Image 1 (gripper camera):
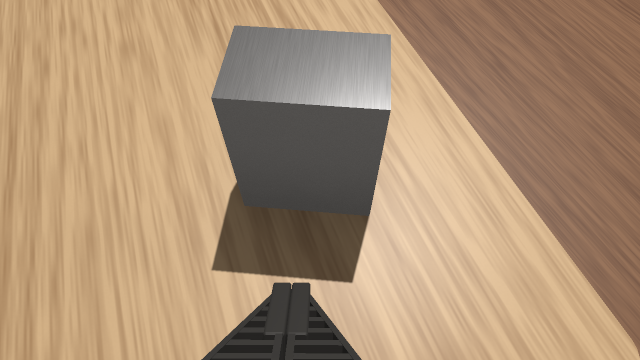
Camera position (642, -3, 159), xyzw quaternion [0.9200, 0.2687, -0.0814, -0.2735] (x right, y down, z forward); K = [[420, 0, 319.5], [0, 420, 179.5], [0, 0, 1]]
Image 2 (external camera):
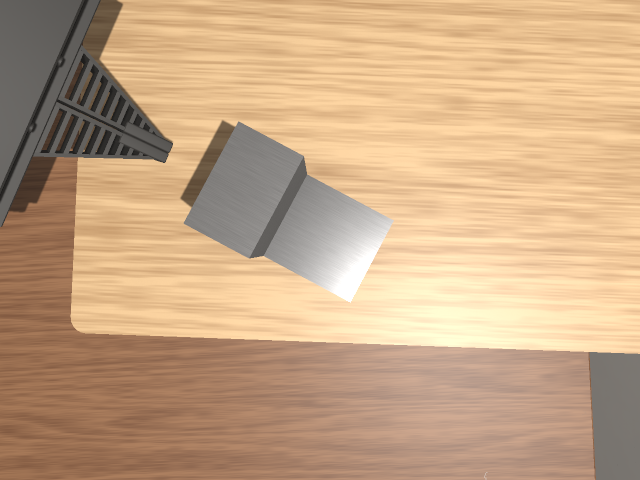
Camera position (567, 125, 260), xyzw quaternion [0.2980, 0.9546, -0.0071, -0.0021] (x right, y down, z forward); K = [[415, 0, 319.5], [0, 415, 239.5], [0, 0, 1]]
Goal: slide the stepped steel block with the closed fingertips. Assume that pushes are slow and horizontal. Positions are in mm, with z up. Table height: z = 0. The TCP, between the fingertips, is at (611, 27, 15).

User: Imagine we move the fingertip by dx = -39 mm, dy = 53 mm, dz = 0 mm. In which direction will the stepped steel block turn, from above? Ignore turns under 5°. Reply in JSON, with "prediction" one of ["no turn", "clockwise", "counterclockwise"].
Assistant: {"prediction": "clockwise"}
